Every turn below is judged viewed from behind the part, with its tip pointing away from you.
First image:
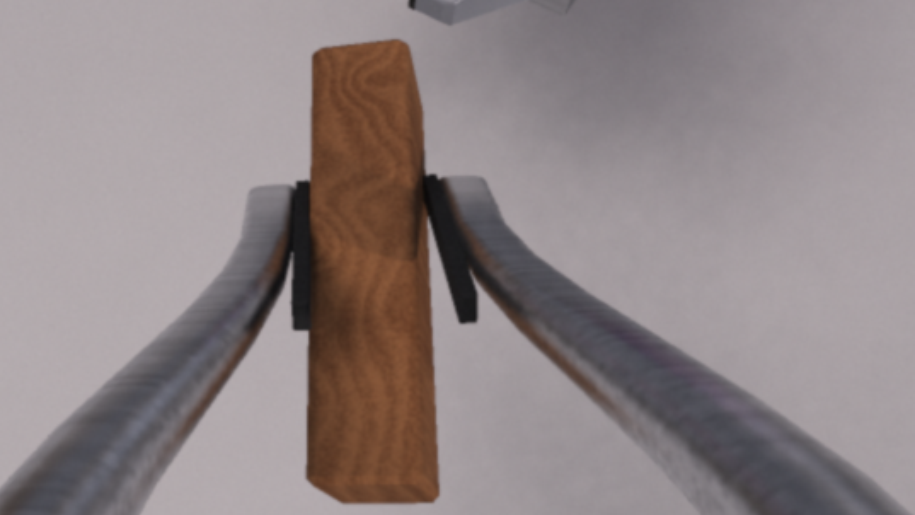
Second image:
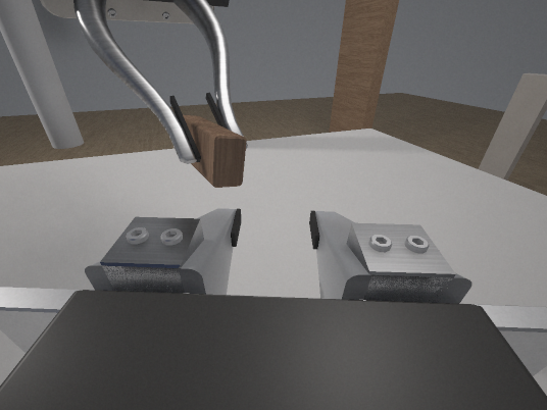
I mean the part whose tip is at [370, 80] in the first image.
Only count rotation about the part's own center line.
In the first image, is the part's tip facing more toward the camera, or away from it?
away

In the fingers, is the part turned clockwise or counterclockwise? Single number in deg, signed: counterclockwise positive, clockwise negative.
10.3

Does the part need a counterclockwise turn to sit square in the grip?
no
